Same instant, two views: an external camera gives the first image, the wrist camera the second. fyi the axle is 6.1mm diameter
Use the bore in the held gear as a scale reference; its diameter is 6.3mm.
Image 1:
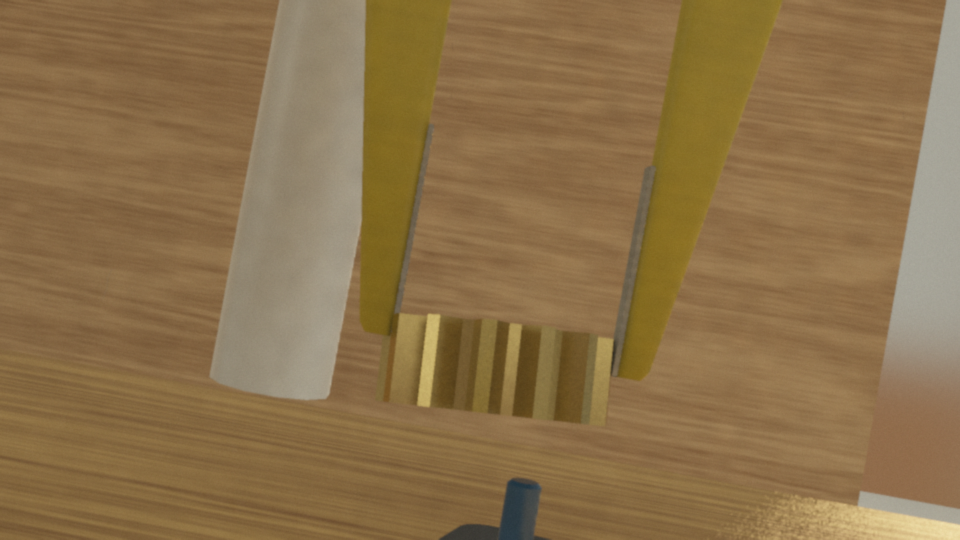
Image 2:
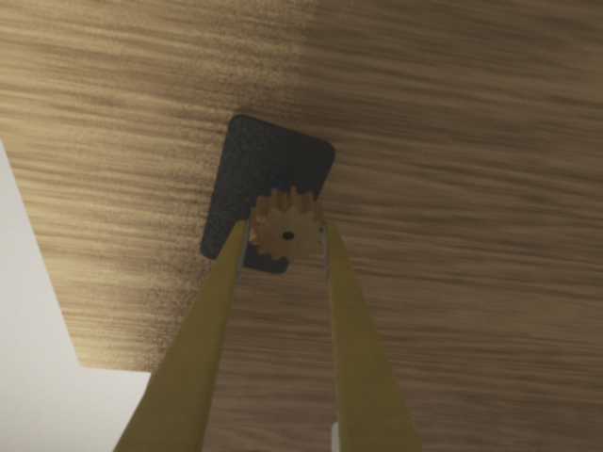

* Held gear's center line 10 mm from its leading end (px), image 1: [496, 354]
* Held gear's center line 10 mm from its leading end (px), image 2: [288, 229]
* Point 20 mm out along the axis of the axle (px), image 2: [271, 227]
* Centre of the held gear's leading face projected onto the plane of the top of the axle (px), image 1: [480, 474]
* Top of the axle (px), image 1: [525, 480]
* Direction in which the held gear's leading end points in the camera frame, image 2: [-0.05, -0.70, 0.72]
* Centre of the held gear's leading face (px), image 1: [490, 413]
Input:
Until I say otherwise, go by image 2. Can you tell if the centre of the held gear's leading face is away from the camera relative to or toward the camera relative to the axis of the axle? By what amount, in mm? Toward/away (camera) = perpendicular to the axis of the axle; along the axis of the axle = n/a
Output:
0.9 mm toward
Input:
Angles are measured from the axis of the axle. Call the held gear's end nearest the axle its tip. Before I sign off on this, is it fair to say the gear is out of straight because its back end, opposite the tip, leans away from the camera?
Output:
Yes
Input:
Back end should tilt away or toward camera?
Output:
toward
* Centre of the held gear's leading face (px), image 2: [287, 216]
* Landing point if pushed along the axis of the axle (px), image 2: [288, 205]
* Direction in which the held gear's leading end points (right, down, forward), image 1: [-0.11, 0.99, -0.11]
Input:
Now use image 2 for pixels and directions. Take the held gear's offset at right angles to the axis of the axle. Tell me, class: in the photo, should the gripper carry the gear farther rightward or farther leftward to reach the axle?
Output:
It should carry it farther leftward.
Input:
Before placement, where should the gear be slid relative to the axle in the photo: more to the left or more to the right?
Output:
It should be slid more to the left.
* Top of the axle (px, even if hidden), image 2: [273, 205]
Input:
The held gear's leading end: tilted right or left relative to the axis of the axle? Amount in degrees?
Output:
3 deg left
